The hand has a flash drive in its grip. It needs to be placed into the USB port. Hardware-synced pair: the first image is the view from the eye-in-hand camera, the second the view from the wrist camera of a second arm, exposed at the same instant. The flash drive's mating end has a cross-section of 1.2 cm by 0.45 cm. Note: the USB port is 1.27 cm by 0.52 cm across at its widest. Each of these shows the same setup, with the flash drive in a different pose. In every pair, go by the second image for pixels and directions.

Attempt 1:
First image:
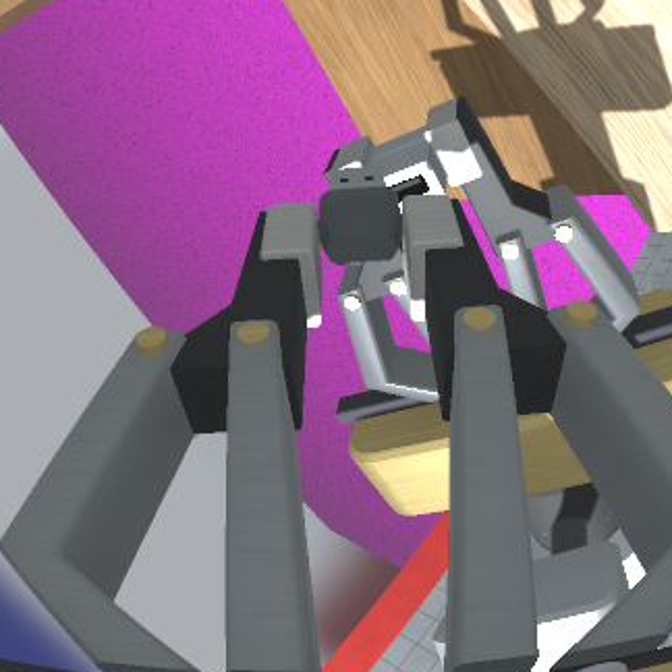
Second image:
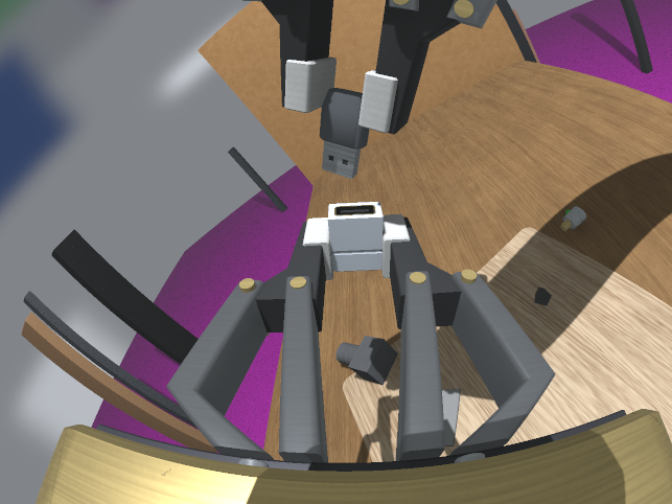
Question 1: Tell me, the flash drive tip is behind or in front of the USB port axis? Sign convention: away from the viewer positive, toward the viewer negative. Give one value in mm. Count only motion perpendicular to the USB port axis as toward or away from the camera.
12.0
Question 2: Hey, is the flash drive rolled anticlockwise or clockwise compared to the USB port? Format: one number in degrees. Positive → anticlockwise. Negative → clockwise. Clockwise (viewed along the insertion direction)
-25
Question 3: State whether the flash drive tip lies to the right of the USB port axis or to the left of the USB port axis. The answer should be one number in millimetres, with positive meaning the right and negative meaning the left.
-4.5
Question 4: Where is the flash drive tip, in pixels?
[339, 172]
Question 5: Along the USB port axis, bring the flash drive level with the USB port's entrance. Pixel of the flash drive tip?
[341, 194]
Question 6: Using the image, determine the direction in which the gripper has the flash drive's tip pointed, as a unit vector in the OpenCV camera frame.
[-0.08, 0.73, 0.68]
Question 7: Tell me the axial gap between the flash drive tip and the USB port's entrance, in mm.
9.0

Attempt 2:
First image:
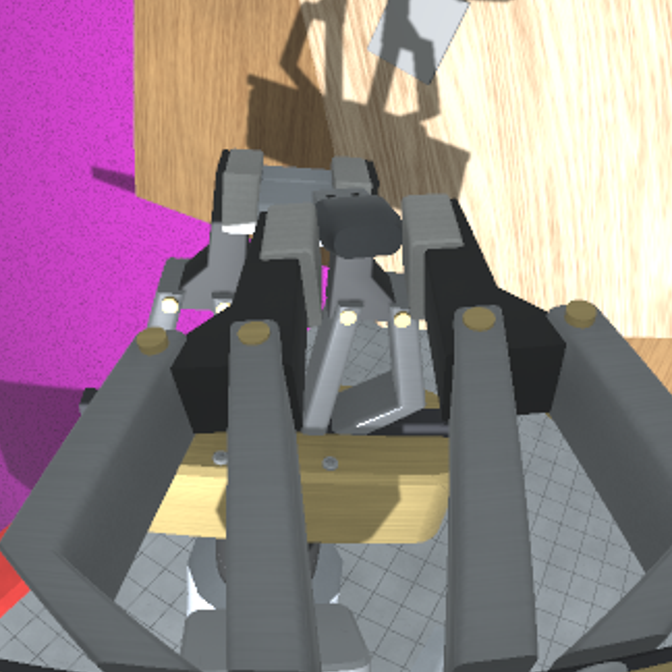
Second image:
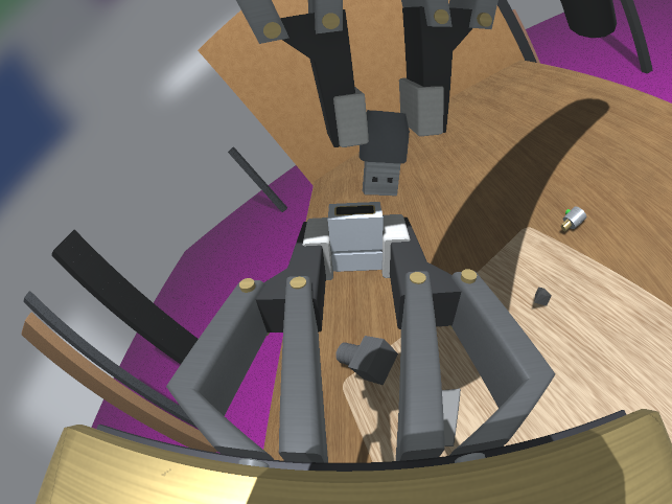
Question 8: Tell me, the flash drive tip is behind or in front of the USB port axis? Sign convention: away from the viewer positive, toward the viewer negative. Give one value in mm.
9.1
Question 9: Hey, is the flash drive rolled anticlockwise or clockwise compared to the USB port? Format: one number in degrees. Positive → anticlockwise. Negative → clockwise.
6
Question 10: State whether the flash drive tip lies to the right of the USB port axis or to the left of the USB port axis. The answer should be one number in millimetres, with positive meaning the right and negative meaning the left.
8.7
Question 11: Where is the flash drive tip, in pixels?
[379, 193]
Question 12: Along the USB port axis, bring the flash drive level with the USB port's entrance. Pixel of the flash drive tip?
[379, 196]
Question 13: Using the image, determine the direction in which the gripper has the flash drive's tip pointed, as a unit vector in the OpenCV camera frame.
[-0.04, 0.89, 0.46]
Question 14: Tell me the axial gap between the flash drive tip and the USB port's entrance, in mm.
1.3

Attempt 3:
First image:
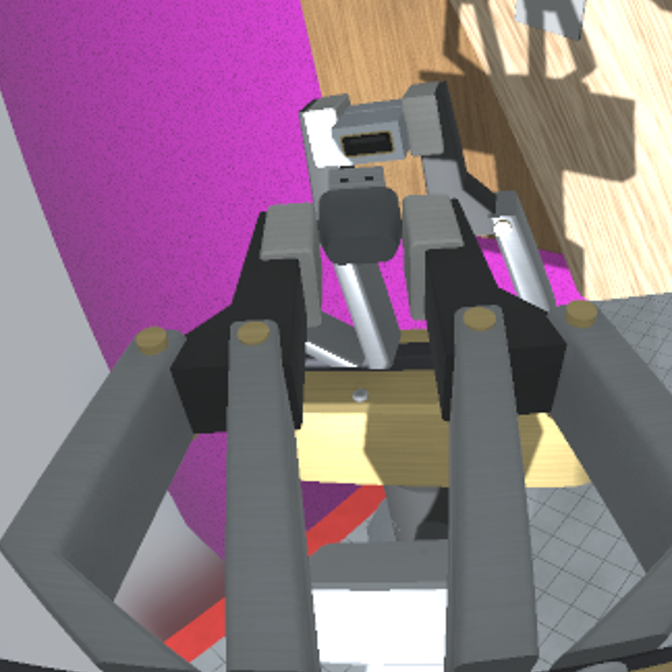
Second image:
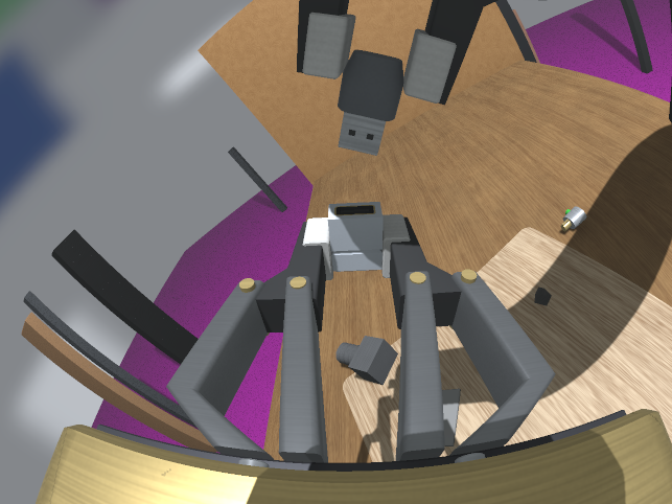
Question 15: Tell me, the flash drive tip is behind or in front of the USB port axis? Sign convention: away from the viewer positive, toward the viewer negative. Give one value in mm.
-0.1
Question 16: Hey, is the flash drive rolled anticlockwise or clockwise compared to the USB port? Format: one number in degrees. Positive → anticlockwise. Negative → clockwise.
-9
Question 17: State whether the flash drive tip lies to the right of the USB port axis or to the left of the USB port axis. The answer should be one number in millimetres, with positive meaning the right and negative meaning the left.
2.1
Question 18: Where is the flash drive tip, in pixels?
[358, 148]
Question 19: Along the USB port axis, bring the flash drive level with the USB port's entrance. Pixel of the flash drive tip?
[361, 210]
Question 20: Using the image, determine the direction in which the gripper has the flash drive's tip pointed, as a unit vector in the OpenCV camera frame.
[-0.14, 0.68, 0.72]
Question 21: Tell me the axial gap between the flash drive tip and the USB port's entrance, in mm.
21.8

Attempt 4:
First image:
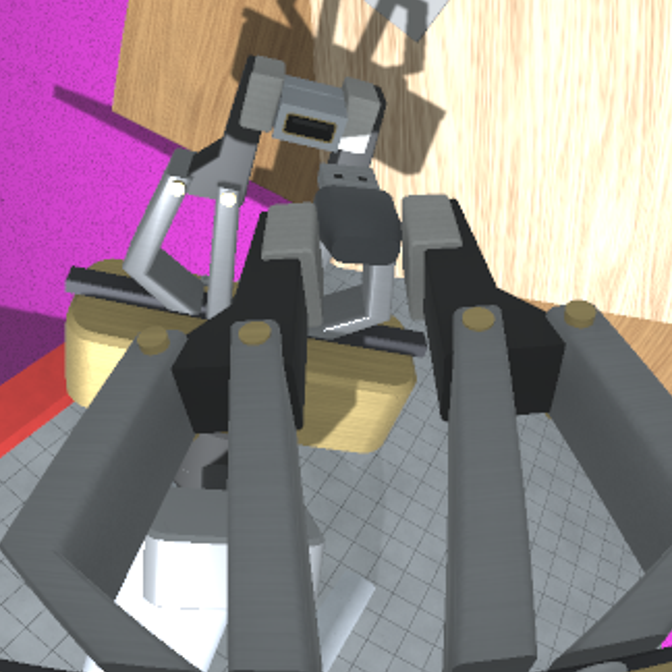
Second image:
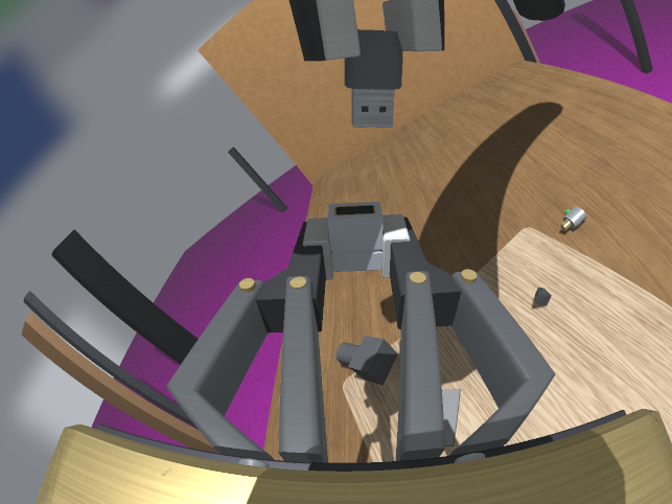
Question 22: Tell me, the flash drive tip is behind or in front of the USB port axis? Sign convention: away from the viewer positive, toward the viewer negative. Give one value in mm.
3.5
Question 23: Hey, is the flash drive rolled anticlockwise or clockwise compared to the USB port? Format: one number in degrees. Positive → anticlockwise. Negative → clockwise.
6
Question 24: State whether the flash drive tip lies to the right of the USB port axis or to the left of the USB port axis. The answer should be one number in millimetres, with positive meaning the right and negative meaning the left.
6.5
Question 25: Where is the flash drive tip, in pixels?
[371, 125]
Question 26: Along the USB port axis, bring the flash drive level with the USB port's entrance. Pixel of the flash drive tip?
[373, 204]
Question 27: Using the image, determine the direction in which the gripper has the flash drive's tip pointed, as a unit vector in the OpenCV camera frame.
[0.02, 0.79, 0.62]
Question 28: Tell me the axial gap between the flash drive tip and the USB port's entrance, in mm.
27.9

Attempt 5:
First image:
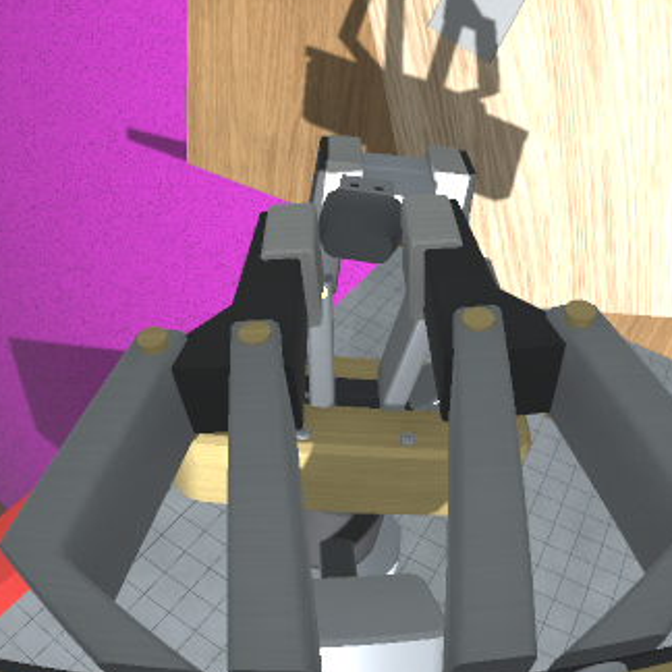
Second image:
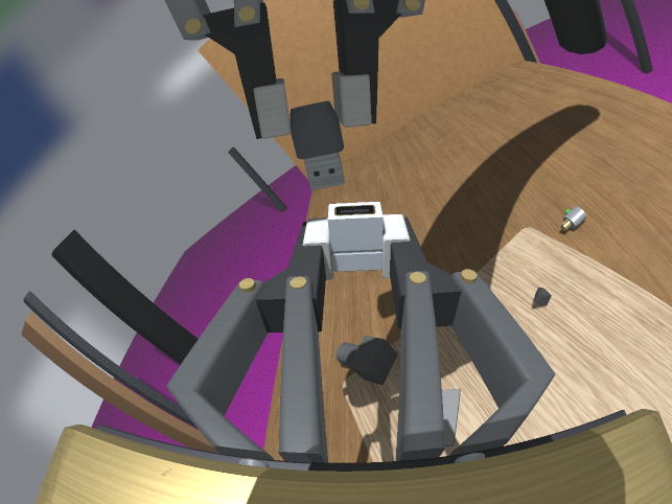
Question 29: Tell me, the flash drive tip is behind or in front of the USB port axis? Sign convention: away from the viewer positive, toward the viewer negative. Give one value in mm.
10.1
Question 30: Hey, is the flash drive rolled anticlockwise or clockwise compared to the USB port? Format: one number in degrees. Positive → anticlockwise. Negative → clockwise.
0
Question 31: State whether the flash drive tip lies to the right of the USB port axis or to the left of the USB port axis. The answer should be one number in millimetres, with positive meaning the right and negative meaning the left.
-8.6
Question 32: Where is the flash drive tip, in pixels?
[328, 185]
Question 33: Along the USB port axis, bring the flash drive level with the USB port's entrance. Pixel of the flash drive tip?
[329, 197]
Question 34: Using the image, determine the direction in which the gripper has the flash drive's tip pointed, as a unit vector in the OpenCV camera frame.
[0.20, 0.83, 0.51]
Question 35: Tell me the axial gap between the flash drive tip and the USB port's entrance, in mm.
5.1

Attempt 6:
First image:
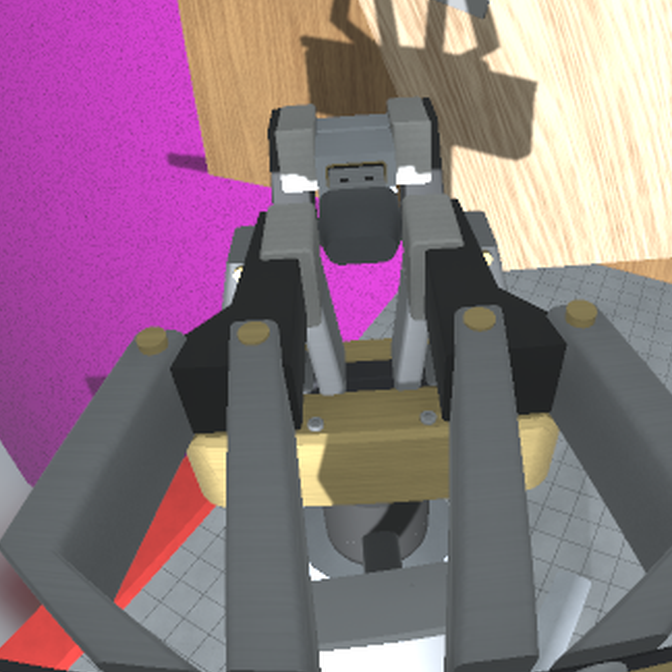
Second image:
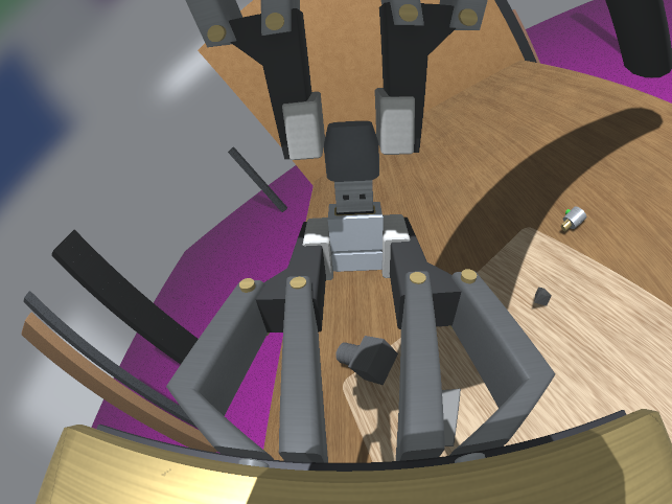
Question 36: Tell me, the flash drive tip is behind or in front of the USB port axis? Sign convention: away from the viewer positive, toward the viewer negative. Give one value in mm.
0.0
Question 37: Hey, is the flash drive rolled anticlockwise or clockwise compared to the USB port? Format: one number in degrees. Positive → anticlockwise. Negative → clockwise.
0
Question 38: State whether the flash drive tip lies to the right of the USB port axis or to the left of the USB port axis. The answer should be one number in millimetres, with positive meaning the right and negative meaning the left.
0.0
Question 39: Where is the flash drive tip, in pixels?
[354, 208]
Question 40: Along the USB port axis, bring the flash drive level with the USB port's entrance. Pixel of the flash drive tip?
[354, 210]
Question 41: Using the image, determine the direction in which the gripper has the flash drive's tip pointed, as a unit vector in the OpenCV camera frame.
[0.09, 0.78, 0.61]
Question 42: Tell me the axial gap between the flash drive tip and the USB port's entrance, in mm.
0.5
